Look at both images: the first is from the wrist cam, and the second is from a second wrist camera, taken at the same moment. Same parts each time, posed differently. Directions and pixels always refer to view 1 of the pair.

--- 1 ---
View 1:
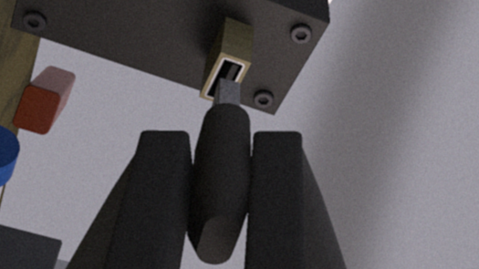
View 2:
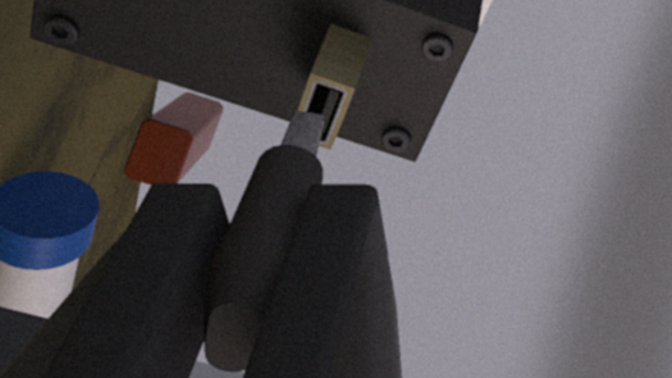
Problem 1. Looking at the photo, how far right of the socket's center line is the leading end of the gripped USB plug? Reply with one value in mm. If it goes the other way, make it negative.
0
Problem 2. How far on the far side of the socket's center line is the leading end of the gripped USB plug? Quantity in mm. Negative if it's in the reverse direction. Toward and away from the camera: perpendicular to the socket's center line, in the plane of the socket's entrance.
-4
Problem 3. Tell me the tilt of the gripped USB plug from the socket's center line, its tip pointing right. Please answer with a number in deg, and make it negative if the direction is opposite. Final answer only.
-3
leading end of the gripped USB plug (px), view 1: x=223, y=103
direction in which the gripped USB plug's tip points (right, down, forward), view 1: [-0.08, -0.45, 0.89]

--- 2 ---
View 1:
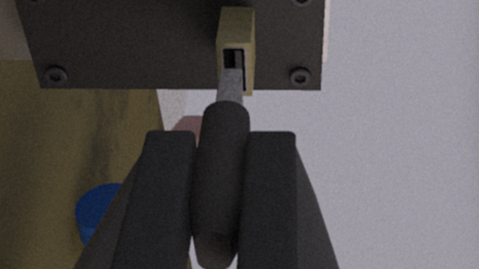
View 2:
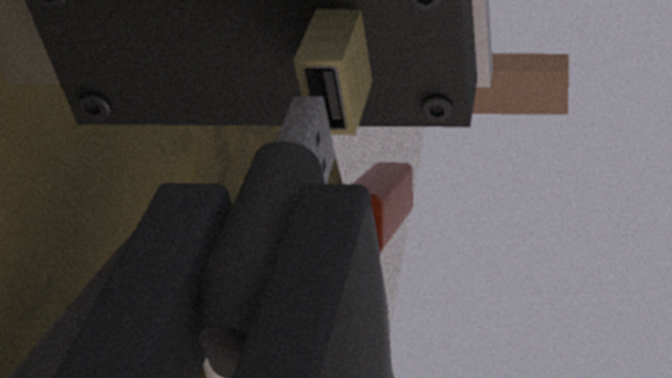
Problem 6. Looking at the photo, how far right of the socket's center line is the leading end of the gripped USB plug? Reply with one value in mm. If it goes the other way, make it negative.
0
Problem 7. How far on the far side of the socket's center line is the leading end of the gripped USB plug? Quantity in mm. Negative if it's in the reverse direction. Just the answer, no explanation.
0
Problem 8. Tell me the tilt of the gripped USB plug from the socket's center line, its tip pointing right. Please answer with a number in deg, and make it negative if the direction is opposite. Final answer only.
0
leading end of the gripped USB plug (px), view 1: x=232, y=90
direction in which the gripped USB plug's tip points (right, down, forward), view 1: [0.00, -0.58, 0.82]

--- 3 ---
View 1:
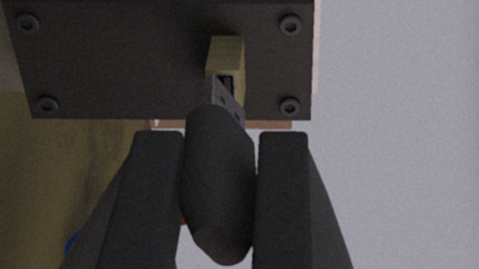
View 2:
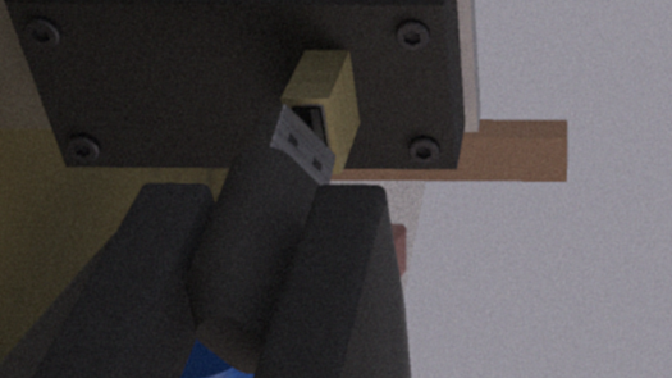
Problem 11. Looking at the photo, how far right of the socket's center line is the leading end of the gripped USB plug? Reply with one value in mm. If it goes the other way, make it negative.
-1
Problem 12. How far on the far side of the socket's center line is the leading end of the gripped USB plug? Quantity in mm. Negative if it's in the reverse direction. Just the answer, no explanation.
-4
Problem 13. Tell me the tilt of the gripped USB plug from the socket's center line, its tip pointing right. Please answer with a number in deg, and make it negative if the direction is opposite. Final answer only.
-5
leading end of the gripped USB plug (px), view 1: x=221, y=97
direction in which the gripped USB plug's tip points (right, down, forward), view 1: [-0.09, -0.51, 0.86]

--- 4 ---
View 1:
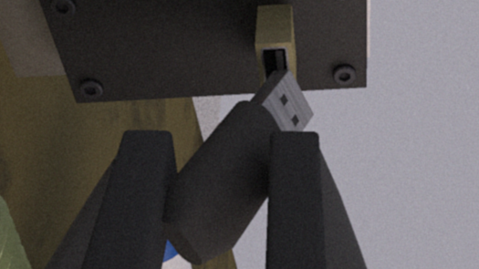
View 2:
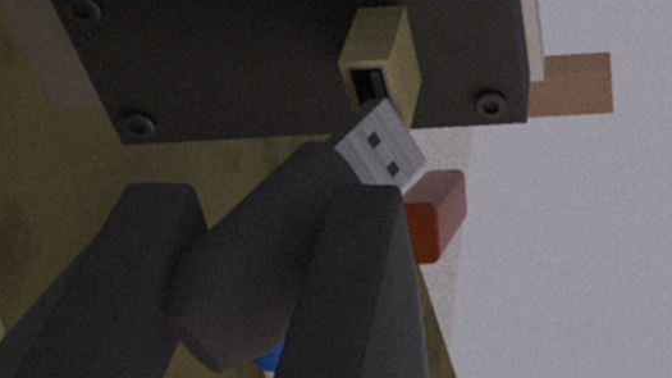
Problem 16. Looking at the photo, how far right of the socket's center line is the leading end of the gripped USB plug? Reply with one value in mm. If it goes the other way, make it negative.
4
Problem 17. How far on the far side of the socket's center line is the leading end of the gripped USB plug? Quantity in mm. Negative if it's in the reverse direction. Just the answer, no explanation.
3
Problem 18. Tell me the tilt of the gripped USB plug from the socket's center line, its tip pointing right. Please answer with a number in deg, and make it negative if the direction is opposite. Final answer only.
29
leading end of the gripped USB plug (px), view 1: x=294, y=92
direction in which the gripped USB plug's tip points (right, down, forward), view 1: [0.48, -0.57, 0.67]
